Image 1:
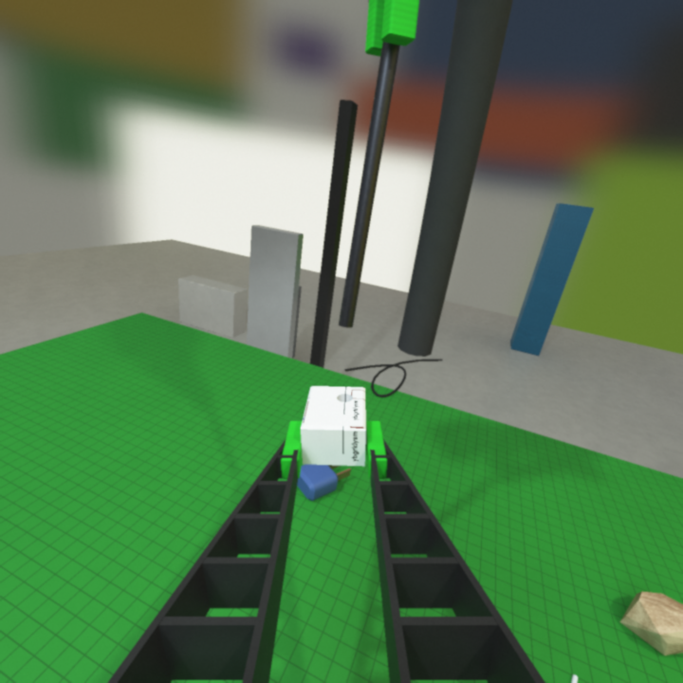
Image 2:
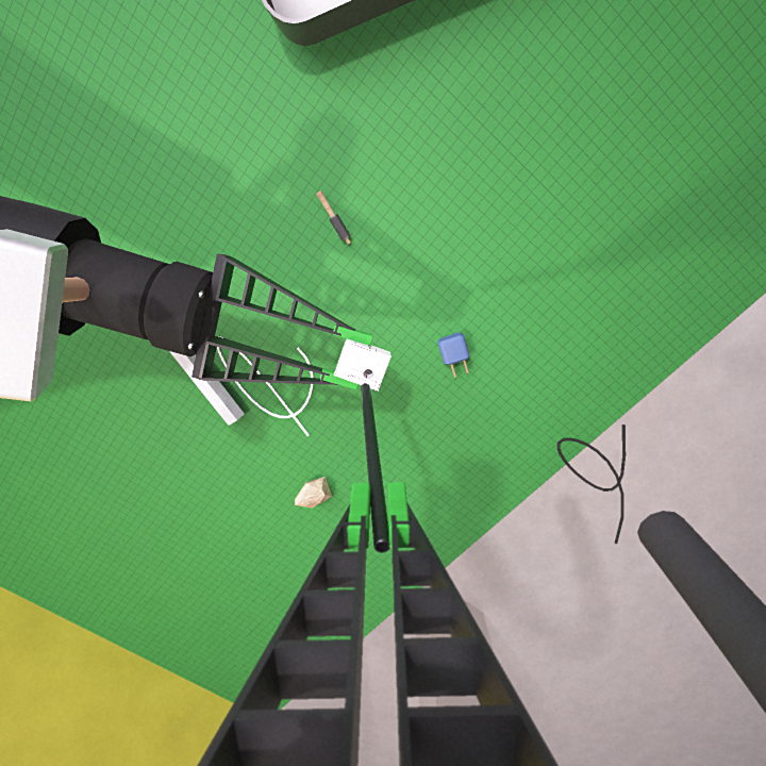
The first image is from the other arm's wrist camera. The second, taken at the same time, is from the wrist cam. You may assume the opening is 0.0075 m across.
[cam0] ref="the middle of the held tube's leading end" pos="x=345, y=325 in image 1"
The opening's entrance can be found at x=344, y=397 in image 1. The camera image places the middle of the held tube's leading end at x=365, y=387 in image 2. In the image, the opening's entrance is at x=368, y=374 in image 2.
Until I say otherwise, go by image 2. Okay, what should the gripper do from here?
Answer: Swing the held tube's rear end 5 degrees left and 11 degrees up in the image, pivoting on its tip. Move the held tube 0.6 mm right. Then push it straight in.
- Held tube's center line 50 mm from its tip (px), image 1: x=366, y=198
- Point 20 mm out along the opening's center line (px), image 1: x=344, y=358
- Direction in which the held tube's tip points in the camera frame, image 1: [-0.15, 0.95, 0.27]
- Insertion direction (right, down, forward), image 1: [0.00, 0.92, 0.40]
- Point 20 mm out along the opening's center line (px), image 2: x=367, y=381
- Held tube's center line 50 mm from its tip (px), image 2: x=370, y=429
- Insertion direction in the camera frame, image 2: [0.00, -0.25, 0.97]
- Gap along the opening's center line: 35.1 mm
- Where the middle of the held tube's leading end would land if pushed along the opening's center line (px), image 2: x=367, y=374
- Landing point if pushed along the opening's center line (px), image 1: x=345, y=398
